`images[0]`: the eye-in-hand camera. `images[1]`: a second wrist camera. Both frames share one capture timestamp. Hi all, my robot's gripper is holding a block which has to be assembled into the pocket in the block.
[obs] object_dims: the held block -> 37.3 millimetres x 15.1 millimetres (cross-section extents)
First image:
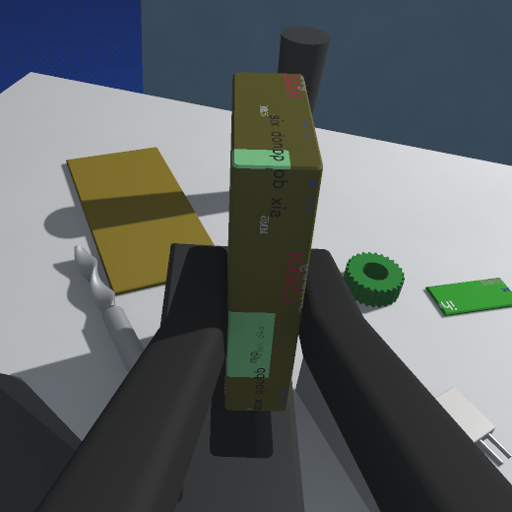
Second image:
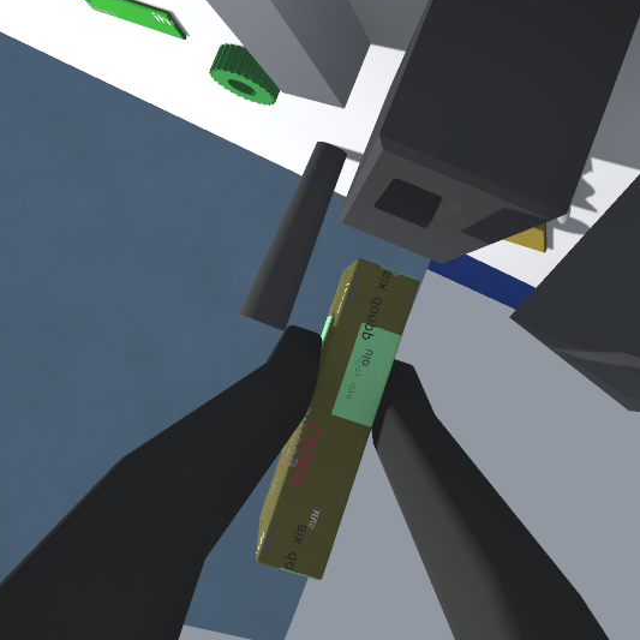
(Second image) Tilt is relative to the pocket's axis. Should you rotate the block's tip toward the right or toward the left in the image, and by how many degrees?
Toward the right, 3°
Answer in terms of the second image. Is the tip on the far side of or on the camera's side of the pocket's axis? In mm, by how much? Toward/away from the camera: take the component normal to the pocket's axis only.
0 mm
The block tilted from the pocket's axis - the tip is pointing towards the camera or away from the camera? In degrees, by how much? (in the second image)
0°
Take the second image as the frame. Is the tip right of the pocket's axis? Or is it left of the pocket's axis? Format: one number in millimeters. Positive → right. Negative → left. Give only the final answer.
-2
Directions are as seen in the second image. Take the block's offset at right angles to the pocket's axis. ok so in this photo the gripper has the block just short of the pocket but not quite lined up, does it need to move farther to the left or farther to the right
farther to the right
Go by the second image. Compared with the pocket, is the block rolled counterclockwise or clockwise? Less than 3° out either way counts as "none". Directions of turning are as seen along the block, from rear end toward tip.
none
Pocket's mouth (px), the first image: [240, 393]
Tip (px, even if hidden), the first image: [254, 349]
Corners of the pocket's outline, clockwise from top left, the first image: [213, 339], [266, 341], [273, 458], [209, 456]
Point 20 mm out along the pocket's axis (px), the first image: [247, 348]
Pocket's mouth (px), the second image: [413, 206]
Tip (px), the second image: [378, 274]
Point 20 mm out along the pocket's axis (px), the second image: [384, 279]
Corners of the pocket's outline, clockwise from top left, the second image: [394, 177], [463, 205], [427, 229], [372, 206]
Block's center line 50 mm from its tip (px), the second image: [313, 468]
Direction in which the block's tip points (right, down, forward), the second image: [0.32, -0.94, 0.08]
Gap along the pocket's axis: 19 mm
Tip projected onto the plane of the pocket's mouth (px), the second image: [406, 203]
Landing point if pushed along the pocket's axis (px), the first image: [247, 393]
